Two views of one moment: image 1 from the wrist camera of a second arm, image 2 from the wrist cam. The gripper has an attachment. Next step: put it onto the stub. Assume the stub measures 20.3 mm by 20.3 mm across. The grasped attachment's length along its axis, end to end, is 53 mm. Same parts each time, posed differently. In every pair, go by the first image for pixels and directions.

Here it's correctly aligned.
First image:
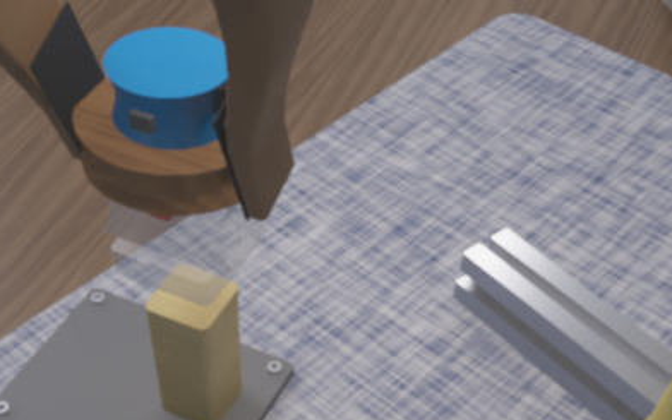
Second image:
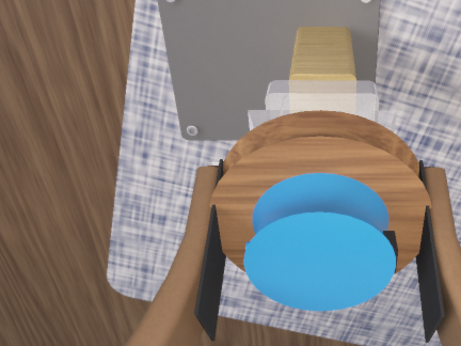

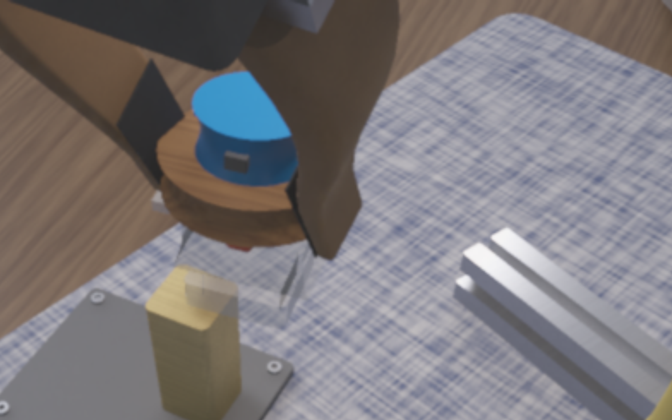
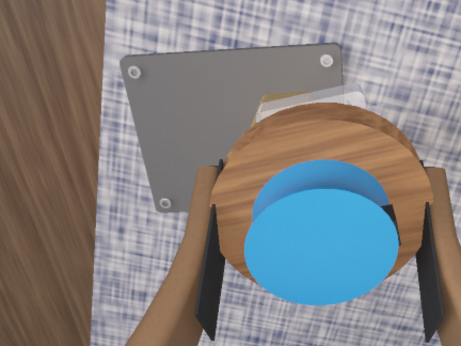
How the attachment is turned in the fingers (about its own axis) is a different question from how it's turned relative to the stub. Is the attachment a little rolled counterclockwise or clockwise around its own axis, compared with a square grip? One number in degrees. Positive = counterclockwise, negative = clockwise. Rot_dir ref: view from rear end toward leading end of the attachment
12.8
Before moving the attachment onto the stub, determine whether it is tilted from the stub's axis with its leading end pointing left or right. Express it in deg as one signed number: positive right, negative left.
-1.9
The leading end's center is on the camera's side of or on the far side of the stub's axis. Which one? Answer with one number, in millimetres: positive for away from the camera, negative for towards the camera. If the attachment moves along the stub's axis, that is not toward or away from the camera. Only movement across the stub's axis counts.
2.1
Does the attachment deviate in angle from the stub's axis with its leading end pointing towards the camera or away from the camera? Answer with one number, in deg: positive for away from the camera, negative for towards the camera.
-0.4
